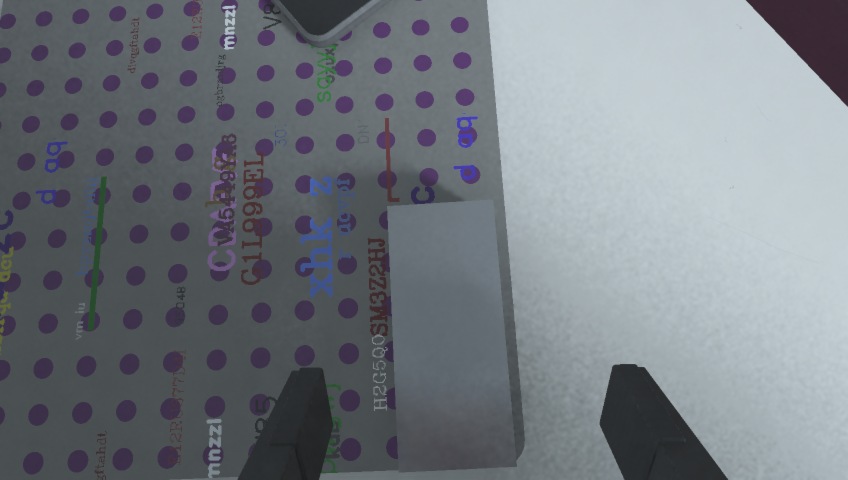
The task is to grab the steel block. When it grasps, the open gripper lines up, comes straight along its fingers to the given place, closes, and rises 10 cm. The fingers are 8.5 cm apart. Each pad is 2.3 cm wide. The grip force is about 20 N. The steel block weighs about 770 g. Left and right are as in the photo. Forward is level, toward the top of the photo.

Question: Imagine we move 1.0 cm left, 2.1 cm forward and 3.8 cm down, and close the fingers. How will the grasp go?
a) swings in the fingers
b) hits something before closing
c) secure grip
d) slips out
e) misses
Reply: c
